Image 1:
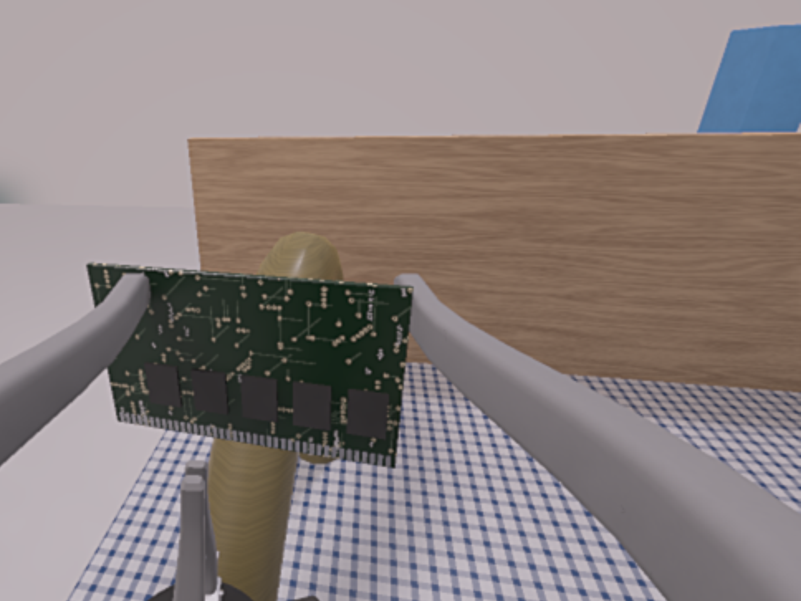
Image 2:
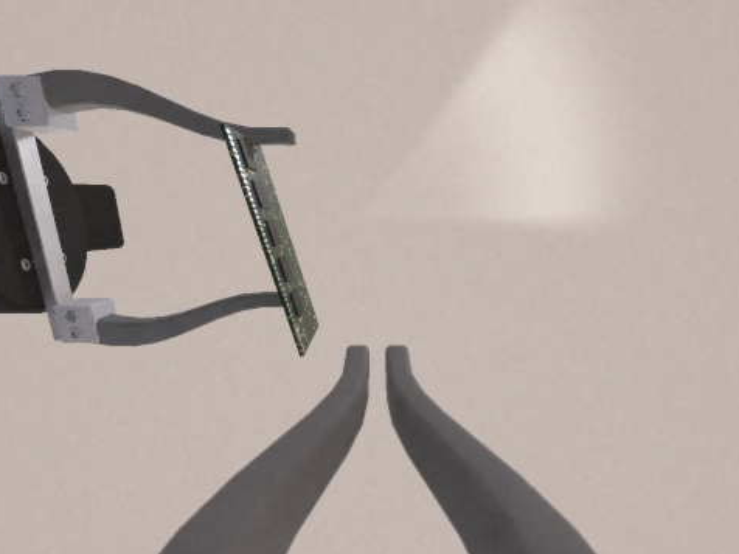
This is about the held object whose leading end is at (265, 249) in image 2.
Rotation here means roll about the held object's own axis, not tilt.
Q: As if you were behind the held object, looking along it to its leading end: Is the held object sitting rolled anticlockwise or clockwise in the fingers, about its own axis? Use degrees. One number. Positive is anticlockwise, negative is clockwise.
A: -16
